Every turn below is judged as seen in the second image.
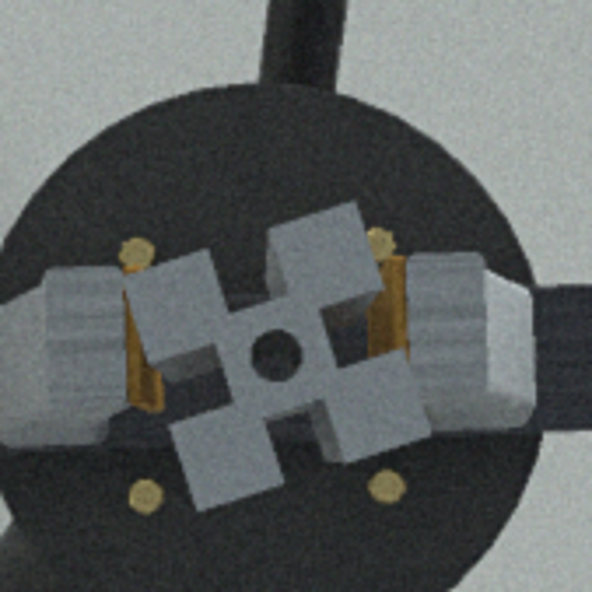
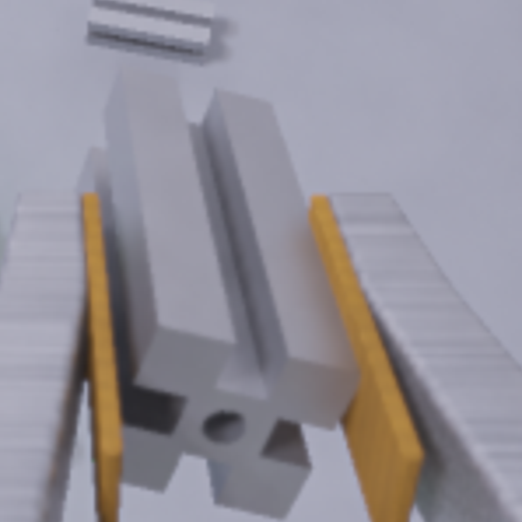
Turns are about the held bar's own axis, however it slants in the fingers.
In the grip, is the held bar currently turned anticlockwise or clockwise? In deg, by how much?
16.0 deg clockwise
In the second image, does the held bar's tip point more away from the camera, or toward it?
away
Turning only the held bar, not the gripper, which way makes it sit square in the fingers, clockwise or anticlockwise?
anticlockwise
